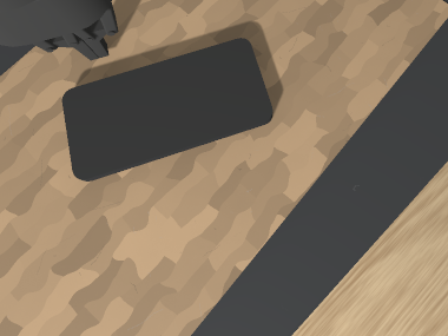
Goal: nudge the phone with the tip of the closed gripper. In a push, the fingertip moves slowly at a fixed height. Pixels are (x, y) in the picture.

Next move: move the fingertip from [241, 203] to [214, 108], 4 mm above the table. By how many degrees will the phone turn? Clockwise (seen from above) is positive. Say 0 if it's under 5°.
-16
